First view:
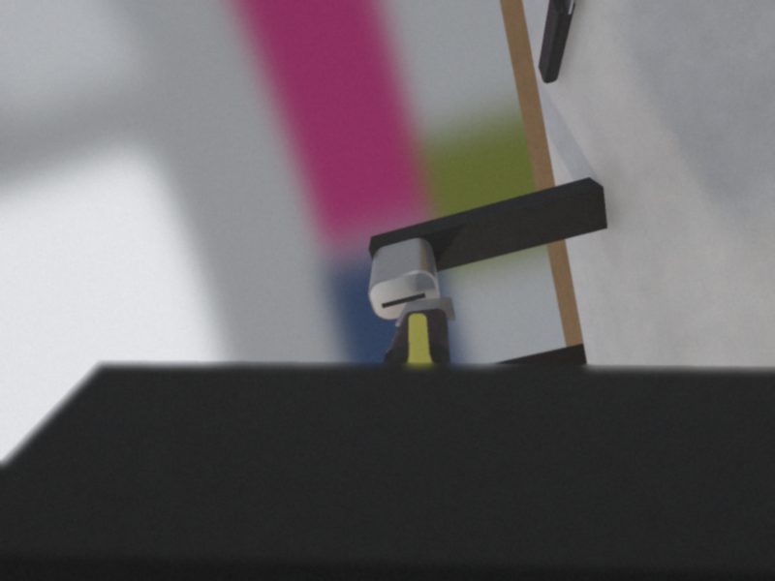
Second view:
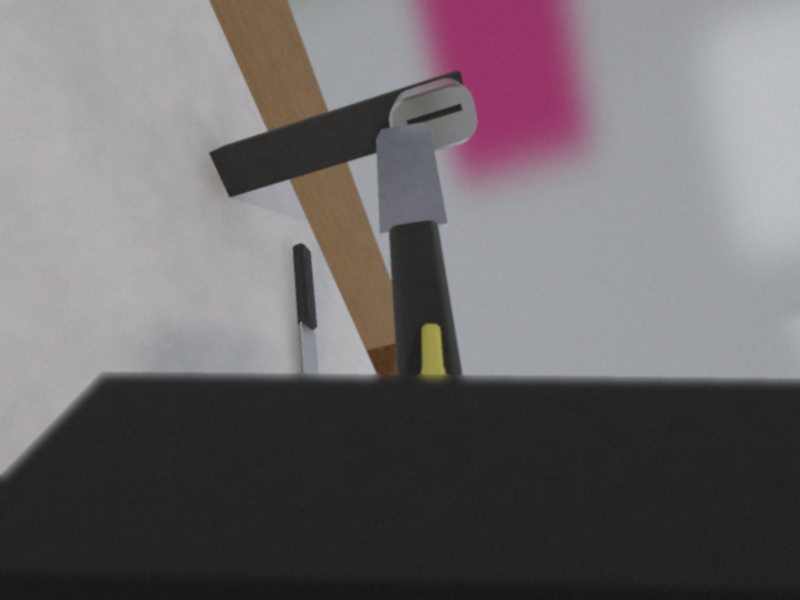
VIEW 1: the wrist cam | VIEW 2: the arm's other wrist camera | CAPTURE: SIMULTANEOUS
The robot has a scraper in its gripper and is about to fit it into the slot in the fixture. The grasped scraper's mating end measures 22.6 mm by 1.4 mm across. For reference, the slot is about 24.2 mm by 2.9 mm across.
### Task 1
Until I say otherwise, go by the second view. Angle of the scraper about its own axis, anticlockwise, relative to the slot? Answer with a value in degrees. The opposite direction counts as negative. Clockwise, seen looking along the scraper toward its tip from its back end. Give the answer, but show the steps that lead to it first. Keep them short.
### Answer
Across its tip, its midline runs from [381, 129] to [423, 123]
Matched to the slot, that would run from [382, 132] to [422, 120]
So it's rolled about 8° clockwise
So: -8

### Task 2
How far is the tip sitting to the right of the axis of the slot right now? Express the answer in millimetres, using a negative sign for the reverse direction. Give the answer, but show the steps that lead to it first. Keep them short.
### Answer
Tip at [402, 126], slot at [434, 115]
Gap along the axis ≈ 5.5 mm
Pushed straight in, it lands at [402, 124]
Its miss has a component of 31.4 px to the left
Scale that way ≈ 2.32 px/mm
Offset = 31.4 / 2.32 = 13.5 mm
So: -13.5

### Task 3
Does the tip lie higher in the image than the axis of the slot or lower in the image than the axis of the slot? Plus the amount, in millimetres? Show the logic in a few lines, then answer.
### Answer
Tip at [402, 126], slot at [434, 115]
Gap along the axis ≈ 5.5 mm
Pushed straight in, it lands at [402, 124]
Its miss has a component of 9.4 px toward the bottom of the picture
Scale that way ≈ 2.45 px/mm
Offset = 9.4 / 2.45 = 3.8 mm
So: 3.8 mm lower

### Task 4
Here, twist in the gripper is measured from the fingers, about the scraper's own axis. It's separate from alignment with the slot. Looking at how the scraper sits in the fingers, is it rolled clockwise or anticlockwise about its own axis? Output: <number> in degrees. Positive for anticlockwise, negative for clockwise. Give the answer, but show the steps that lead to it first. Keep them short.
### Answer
Across its tip, its midline runs from [381, 129] to [423, 123]
Square in the fingers, that would run from [381, 126] to [423, 126]
So it's rolled about 9° anticlockwise
So: 9

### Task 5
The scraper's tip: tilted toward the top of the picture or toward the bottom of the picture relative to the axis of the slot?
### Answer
up
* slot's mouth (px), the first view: [403, 300]
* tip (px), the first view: [429, 299]
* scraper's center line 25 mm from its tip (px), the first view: [428, 306]
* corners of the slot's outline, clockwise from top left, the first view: [380, 303], [424, 292], [426, 297], [382, 308]
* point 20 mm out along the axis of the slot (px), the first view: [403, 319]
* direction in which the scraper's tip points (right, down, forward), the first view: [0.11, -0.10, 0.99]
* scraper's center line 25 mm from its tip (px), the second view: [405, 158]
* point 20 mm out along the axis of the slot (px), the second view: [435, 121]
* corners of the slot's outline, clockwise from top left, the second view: [406, 120], [460, 103], [462, 110], [408, 127]
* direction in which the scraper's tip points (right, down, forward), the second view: [-0.05, -0.74, 0.67]
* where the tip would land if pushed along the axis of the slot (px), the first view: [429, 294]

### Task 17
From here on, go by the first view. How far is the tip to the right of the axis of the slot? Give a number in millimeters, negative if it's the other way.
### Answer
13.8

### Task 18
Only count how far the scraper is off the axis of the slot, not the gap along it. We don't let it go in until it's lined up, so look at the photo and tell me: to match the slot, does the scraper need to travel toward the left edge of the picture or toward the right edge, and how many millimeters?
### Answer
Toward the left edge, 13.8 mm
